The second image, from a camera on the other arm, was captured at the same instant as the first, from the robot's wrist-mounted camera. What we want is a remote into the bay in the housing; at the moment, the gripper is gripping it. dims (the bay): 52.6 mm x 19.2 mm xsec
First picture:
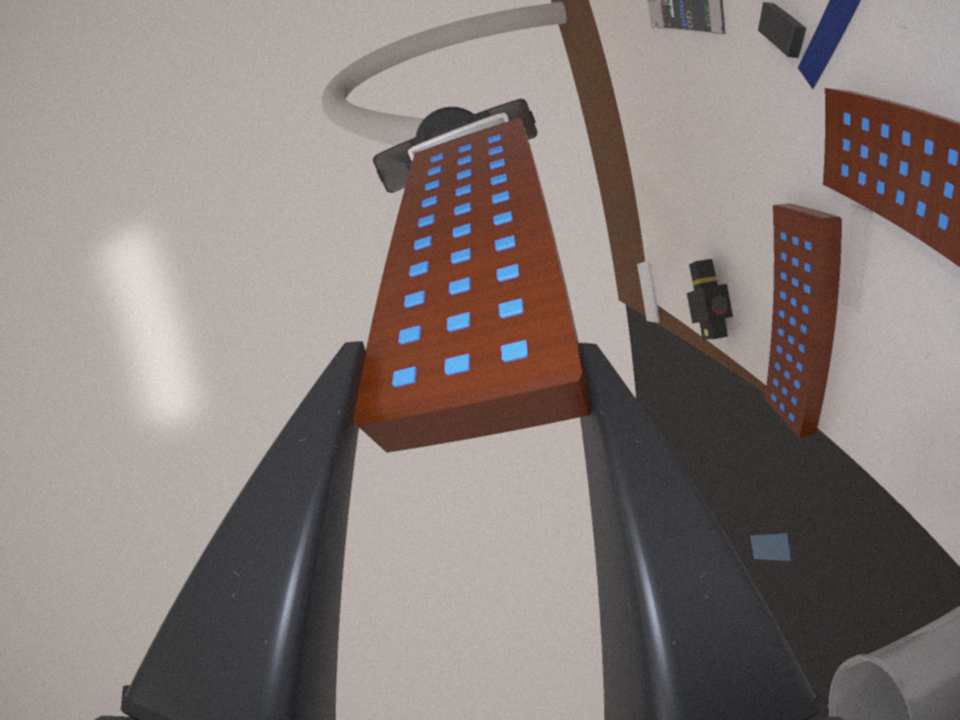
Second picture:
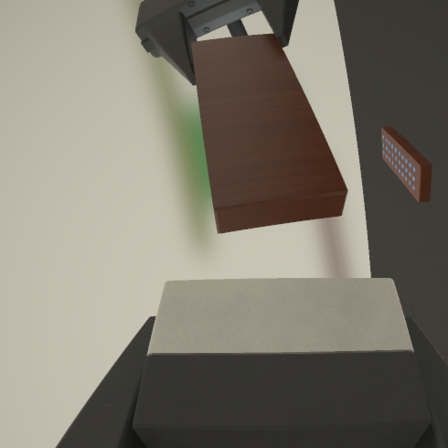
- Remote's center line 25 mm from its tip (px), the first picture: (472,172)
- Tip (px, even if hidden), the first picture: (472,148)
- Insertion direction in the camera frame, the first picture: [-0.08, -0.50, 0.86]
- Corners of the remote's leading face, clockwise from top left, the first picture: (417,153), (519,119), (527,144), (429,176)
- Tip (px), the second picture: (282,213)
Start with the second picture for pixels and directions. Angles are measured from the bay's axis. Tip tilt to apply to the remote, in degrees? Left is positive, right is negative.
+10.6°
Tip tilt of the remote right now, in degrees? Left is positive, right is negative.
-10.6°
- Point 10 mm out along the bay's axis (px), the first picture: (465,150)
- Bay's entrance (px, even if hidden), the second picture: (279,310)
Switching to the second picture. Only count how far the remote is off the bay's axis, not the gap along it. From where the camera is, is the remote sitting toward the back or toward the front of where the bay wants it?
back
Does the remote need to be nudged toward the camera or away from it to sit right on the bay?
Toward it
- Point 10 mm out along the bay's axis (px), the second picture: (278,284)
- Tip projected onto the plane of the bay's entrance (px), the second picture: (286,318)
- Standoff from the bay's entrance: 50.3 mm
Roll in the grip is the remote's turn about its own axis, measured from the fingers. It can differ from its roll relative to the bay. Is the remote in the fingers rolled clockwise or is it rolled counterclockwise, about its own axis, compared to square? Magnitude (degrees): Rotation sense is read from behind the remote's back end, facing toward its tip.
20.7° counterclockwise
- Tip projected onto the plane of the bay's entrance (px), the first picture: (465,143)
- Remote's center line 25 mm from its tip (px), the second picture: (269,166)
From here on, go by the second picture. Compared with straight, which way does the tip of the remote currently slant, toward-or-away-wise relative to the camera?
Away from the camera
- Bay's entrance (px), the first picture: (464,149)
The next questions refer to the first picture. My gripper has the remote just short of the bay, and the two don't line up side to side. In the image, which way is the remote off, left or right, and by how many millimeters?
Right, 0.6 mm
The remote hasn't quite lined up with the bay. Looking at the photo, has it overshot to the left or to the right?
It has overshot to the right.
